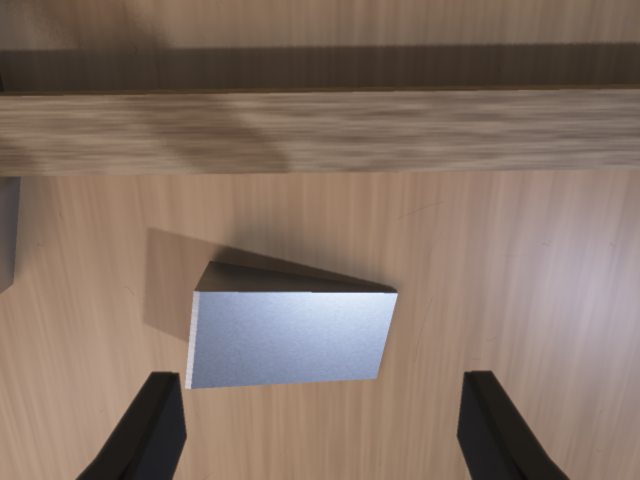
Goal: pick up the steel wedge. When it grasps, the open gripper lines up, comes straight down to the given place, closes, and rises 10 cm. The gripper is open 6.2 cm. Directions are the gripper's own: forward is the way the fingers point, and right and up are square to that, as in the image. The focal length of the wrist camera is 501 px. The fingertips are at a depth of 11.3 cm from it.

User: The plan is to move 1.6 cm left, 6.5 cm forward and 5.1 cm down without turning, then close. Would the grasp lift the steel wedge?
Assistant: No.

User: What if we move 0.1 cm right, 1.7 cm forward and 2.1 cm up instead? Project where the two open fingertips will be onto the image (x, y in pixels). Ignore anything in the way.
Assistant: (198, 286) and (455, 285)

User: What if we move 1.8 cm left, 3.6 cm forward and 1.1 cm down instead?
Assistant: (156, 357) and (363, 356)

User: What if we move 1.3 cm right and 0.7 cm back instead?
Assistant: (238, 427) and (532, 426)

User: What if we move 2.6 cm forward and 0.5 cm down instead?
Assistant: (209, 359) and (433, 358)
